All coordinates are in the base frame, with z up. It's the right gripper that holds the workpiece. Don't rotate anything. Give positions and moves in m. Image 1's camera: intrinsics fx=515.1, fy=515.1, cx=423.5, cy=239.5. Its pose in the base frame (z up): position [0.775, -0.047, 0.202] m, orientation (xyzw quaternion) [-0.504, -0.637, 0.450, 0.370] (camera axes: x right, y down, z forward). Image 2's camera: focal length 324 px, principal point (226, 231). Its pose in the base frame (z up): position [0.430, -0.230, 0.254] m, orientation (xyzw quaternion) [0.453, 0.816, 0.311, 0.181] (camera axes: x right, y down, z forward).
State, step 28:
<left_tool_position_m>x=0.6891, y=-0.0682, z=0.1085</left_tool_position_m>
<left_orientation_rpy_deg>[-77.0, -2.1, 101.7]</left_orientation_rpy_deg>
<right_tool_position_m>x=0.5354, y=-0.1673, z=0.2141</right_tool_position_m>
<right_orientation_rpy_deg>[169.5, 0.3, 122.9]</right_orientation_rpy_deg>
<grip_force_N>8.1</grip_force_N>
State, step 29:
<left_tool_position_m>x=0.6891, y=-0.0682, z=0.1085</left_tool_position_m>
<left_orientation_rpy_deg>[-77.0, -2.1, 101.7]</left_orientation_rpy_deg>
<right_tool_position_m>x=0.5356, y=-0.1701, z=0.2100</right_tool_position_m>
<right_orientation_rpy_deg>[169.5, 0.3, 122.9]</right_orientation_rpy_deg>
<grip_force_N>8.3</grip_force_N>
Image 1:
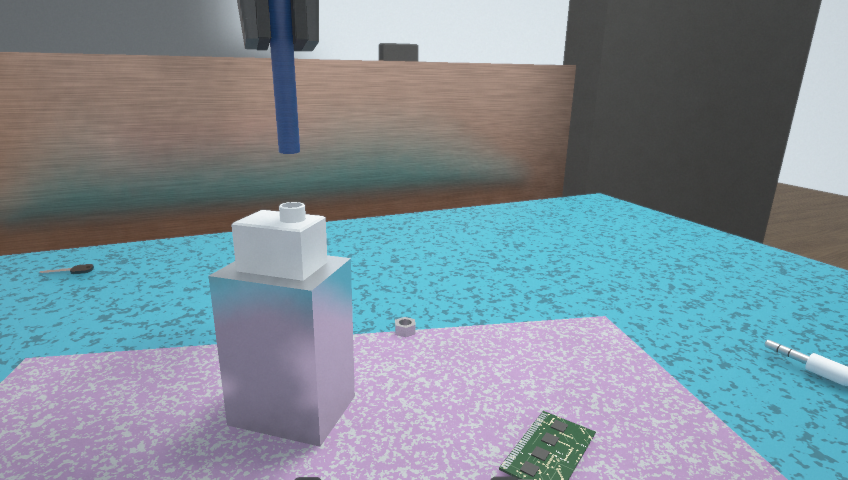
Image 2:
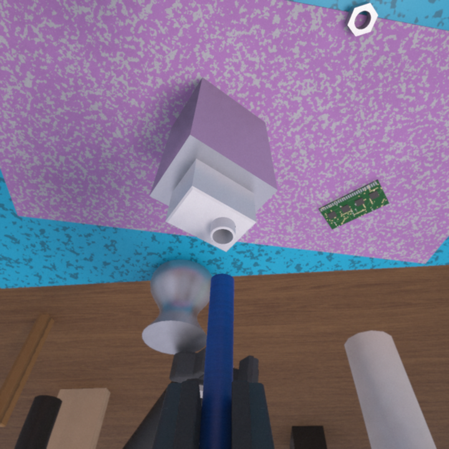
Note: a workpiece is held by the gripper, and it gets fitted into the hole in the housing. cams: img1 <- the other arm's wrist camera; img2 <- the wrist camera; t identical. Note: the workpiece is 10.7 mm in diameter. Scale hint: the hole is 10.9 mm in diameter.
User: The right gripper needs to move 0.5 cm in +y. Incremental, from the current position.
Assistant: x=0.0000, y=0.0050, z=0.0000
